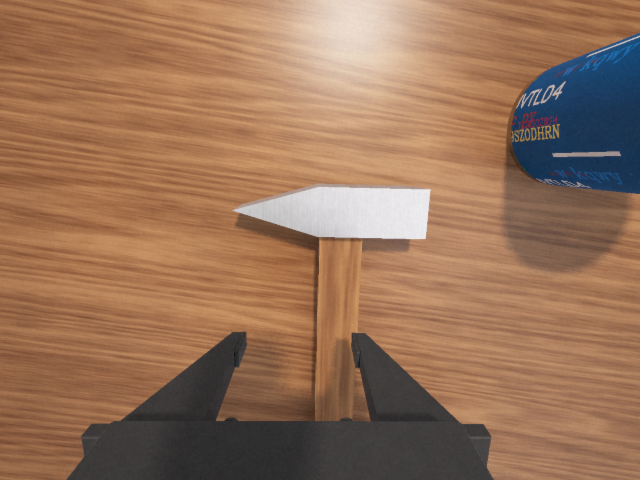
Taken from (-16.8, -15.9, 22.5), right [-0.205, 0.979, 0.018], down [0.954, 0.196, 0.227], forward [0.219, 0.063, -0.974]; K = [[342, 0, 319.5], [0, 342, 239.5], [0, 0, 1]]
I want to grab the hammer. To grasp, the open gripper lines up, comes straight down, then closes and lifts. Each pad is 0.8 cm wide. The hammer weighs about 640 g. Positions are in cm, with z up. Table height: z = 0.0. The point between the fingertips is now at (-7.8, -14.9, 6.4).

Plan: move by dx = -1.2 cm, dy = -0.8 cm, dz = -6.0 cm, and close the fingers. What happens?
A finger hits the hammer on the way in.

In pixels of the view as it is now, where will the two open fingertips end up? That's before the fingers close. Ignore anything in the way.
(254, 275) and (334, 276)

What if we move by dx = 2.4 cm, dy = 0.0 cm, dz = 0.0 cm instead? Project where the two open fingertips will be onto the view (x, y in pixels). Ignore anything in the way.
(240, 377) and (342, 378)

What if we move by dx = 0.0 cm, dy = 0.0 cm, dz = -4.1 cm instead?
(259, 305) and (344, 306)

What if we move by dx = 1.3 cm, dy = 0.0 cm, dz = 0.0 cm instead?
(242, 360) and (345, 361)

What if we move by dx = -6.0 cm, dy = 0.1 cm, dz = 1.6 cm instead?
(263, 233) and (388, 234)

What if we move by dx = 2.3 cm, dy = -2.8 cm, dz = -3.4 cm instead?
(206, 335) and (293, 336)

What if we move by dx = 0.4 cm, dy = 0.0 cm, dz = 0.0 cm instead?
(245, 345) and (349, 346)

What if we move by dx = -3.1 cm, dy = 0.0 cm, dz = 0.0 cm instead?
(256, 282) and (365, 283)

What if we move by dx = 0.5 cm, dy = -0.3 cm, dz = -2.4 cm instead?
(248, 324) and (340, 324)
